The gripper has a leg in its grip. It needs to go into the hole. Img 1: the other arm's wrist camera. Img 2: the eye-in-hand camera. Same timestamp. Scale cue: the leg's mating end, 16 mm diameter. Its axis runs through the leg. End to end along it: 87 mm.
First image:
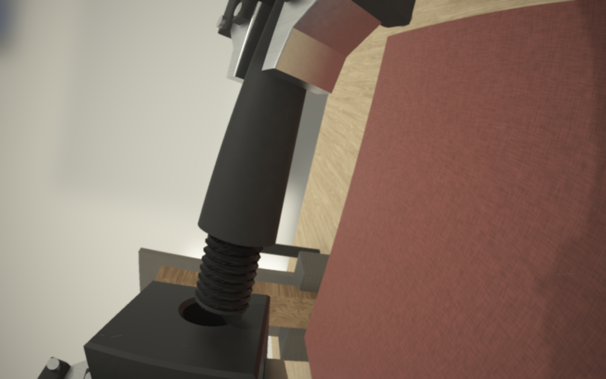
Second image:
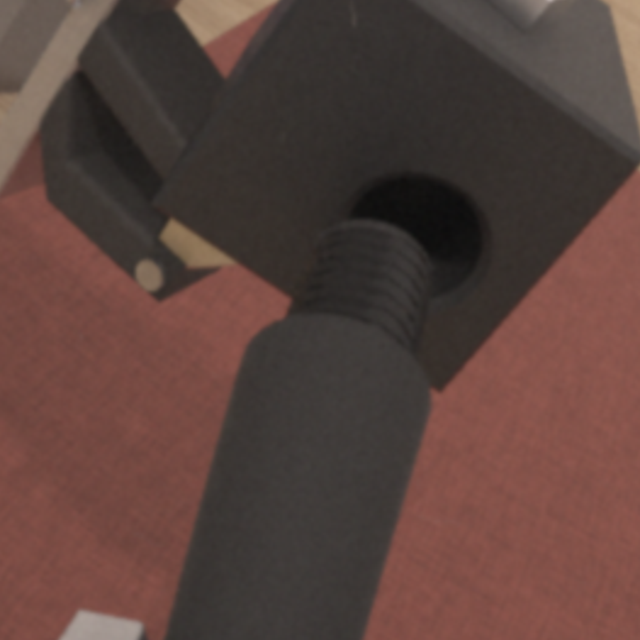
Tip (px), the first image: (221, 302)
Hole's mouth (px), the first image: (211, 309)
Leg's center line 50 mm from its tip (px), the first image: (263, 126)
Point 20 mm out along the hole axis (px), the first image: (211, 246)
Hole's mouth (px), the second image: (412, 245)
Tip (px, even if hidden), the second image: (371, 269)
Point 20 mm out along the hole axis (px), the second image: (400, 329)
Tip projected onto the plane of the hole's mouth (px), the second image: (375, 252)
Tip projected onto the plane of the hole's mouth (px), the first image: (221, 316)
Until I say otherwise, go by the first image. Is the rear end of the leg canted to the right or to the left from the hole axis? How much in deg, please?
Right, 10°
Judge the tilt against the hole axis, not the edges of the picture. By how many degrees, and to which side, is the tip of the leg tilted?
10° to the left
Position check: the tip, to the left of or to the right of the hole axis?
Right
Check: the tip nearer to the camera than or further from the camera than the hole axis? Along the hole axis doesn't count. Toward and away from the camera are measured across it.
Nearer
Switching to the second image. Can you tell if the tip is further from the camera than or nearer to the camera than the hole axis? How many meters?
Further, 0.0020 m
